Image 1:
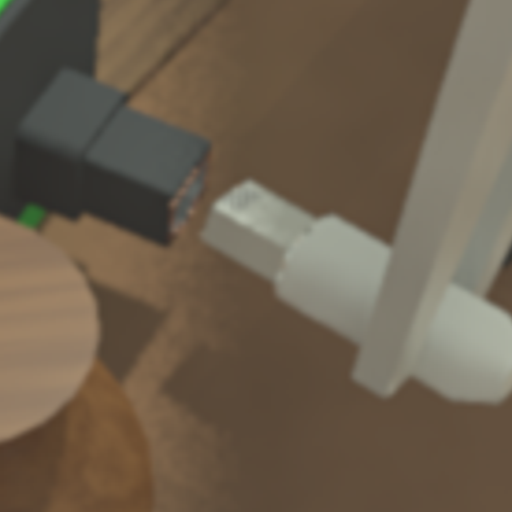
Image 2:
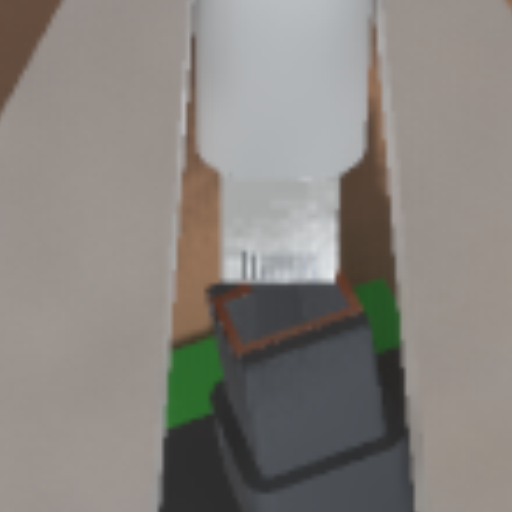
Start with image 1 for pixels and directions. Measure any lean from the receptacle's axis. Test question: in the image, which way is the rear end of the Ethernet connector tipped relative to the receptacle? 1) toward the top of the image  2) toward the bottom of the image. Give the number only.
2

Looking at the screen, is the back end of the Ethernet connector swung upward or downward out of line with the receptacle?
downward

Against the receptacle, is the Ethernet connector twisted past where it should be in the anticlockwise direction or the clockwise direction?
clockwise

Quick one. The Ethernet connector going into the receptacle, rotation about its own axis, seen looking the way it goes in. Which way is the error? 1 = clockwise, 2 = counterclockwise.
1

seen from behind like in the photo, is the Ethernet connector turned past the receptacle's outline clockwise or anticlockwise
clockwise

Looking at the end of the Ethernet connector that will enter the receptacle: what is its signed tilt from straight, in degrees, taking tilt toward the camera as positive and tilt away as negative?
-5.9°

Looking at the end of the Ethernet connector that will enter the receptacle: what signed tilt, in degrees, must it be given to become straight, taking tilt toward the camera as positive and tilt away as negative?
5.9°
